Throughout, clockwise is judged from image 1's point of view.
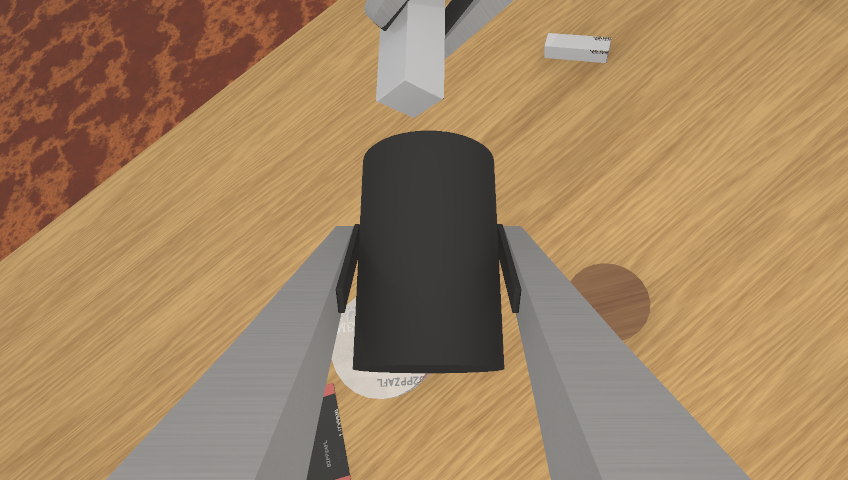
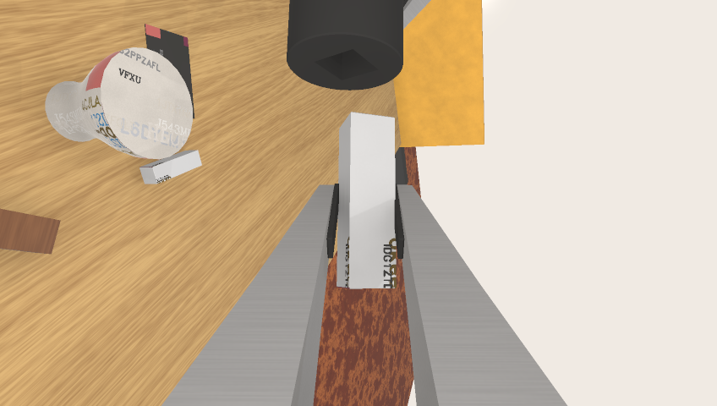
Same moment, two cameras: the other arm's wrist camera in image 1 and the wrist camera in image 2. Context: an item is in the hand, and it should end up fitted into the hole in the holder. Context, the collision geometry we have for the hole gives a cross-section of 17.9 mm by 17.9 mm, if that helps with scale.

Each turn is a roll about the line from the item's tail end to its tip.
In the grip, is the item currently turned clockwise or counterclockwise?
Counterclockwise
